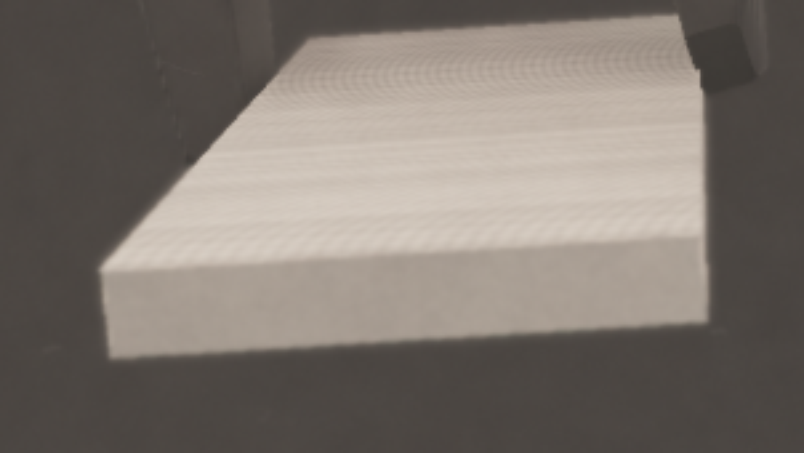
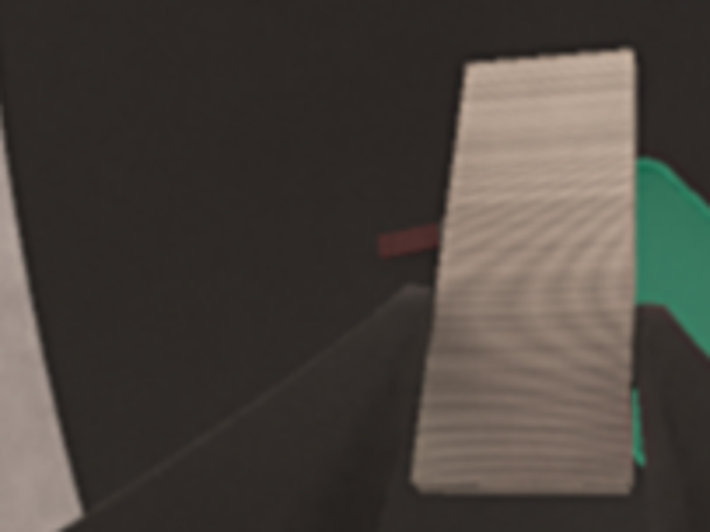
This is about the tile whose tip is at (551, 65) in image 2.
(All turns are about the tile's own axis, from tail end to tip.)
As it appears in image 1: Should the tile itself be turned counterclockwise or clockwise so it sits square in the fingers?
Counterclockwise
